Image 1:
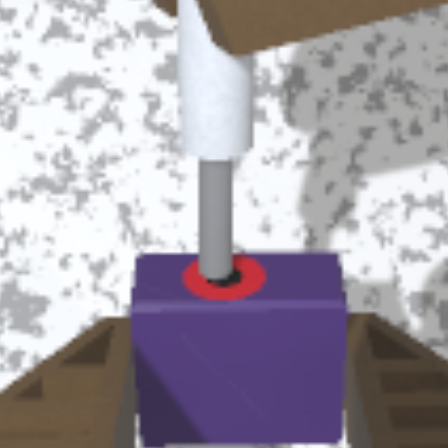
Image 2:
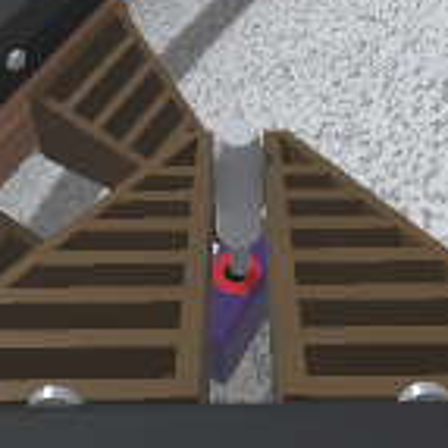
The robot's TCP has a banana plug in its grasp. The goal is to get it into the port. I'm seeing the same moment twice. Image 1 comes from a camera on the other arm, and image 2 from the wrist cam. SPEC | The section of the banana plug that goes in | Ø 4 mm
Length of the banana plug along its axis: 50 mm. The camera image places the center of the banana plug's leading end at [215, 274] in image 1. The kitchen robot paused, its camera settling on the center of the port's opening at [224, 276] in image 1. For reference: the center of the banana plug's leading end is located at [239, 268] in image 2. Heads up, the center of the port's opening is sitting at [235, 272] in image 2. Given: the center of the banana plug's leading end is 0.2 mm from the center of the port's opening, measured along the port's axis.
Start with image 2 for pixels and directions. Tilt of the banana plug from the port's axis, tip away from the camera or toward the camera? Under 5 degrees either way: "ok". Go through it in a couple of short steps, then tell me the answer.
Tip at [239, 268]
50 mm back along its center line: [238, 133]
If it were straight, that would be at [240, 123]
The difference has a component of 9.2 px toward the camera
At about 5.02 px/mm, that's 9.2 / 5.02 = 1.8 mm
Its back end leans asin(1.8 / 50) = 2° that way, so its tip points away from the camera
=> ok
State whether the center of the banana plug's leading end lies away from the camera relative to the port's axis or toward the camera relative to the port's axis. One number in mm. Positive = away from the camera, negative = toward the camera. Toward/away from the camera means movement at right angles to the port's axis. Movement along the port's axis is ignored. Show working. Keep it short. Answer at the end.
Image 2: tip at [239, 268], port at [235, 272]
Image 1: tip at [215, 274], port at [224, 276]
Let g be the gap along the axis, d the offset away from image 2's camera, and s the offset to the right in image 2
s ≈ 0.8 mm
In image 2 it looks 0.8 mm out along the axis: 0.45 g + 0.89 d = 0.8
In image 1 it looks 0.4 mm out along the axis: 0.83 g - 0.28 d + 0.49 s = 0.4
Solving: g = 0.3 mm, d = 0.8 mm
=> 0.8
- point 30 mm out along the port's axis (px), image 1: [217, 47]
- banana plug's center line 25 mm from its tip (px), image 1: [216, 86]
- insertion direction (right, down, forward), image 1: [0.02, 0.81, 0.59]
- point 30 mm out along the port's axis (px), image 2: [235, 195]
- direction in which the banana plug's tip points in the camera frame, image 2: [0.00, 0.57, 0.82]
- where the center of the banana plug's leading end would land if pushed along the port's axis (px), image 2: [239, 268]
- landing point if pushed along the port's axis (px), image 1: [215, 275]
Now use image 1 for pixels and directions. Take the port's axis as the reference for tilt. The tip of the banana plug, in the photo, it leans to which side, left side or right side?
left
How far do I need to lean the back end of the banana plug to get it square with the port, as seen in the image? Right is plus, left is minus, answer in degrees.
-2°
